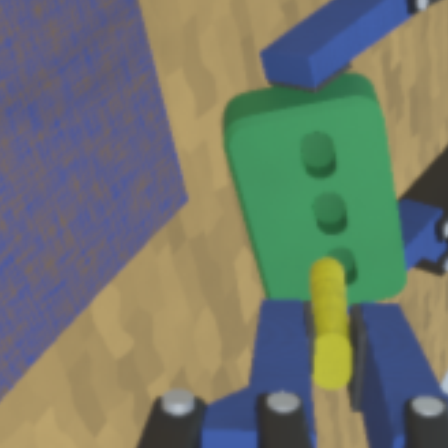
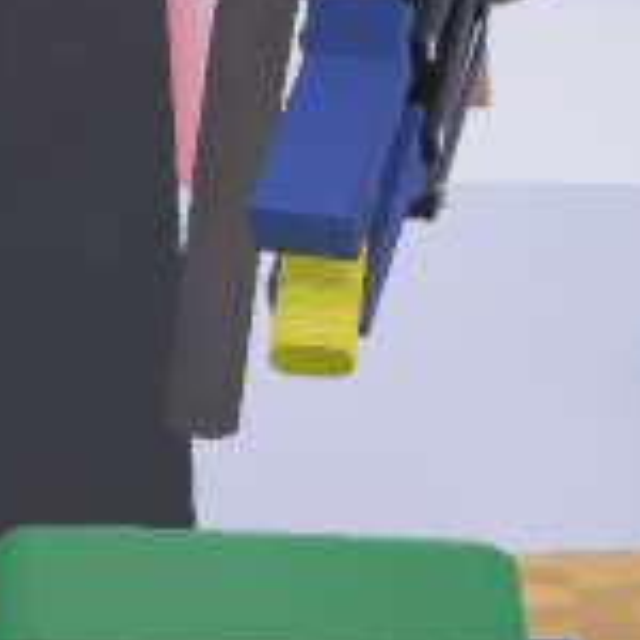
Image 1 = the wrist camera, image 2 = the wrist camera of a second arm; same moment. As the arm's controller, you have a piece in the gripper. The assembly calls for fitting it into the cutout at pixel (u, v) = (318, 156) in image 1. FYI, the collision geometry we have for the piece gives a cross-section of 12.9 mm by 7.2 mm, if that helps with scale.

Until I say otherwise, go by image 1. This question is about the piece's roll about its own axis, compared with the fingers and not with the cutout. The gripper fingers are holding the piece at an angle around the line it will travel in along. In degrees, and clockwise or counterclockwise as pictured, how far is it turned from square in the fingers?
5 degrees, counterclockwise

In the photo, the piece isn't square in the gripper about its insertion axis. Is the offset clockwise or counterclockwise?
Counterclockwise

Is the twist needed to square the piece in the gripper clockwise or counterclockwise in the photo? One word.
clockwise

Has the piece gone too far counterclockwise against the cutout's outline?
No

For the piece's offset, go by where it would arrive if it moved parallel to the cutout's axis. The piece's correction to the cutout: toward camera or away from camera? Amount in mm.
Toward camera, 8 mm.

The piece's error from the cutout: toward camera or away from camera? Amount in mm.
Away from camera, 8 mm.

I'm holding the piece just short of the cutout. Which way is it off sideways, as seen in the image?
Left.

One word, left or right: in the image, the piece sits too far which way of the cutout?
left

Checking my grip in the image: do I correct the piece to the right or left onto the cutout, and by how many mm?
Right, 3 mm

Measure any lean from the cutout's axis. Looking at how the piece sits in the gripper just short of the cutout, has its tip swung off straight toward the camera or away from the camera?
Its tip has swung 9° away from the camera.

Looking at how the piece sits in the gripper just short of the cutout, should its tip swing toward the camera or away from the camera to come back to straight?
Its tip should swing 9° toward the camera.

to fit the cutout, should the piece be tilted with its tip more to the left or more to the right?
left

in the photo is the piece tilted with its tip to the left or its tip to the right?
right

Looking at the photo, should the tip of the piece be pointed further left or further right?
It should be pointed further left.
